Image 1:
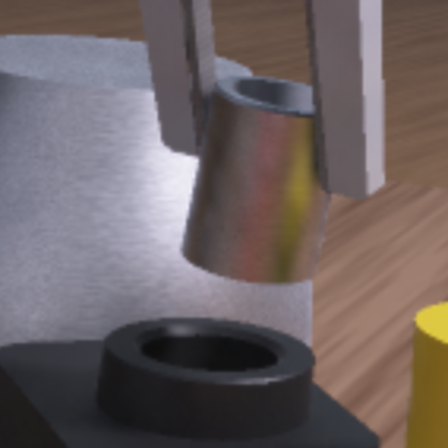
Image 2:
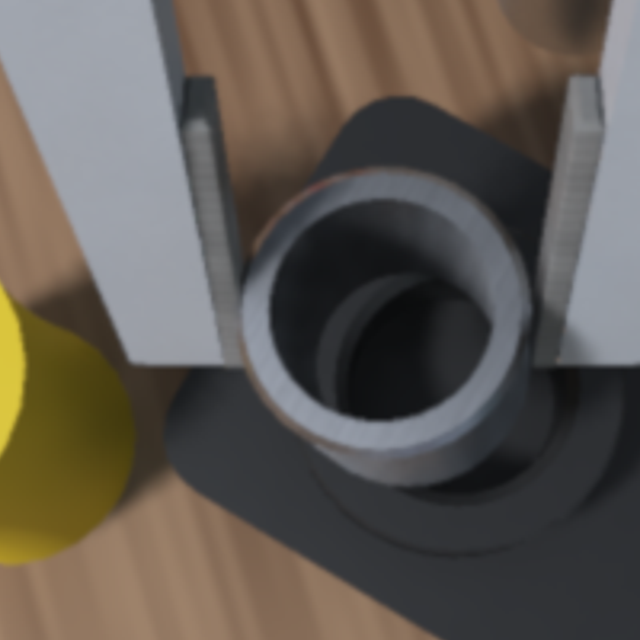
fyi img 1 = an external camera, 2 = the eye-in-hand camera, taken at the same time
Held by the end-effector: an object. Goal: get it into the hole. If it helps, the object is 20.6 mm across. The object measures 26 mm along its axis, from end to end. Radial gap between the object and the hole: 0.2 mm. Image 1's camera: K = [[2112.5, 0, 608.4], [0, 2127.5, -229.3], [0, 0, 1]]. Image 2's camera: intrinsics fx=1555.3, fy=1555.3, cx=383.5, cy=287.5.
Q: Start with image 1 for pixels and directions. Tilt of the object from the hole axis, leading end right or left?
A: left

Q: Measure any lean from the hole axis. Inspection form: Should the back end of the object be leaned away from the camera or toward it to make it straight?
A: The back end should be leaned 3° away from the camera.

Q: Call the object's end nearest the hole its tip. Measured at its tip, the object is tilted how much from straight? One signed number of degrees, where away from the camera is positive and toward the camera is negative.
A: +3°

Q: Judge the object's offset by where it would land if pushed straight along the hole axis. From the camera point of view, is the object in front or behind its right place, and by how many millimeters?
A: In front, 2.6 mm

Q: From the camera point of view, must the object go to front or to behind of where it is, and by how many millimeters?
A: To behind, 2.6 mm
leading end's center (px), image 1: (248, 260)
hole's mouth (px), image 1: (210, 347)
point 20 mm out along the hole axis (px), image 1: (226, 216)
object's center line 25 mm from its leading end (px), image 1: (281, 98)
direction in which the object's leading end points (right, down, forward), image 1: [-0.20, 0.98, 0.05]
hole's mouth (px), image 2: (457, 382)
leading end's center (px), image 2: (408, 364)
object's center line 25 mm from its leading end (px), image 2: (381, 310)
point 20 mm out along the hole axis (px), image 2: (468, 348)
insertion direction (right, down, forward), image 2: [0.00, 0.20, 0.98]
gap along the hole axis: 14.3 mm
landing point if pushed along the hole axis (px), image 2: (406, 386)
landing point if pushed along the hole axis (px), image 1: (237, 354)

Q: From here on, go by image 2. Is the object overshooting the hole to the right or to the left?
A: left

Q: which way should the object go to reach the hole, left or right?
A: right

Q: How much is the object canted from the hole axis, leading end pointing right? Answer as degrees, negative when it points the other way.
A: 5

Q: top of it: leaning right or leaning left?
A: left
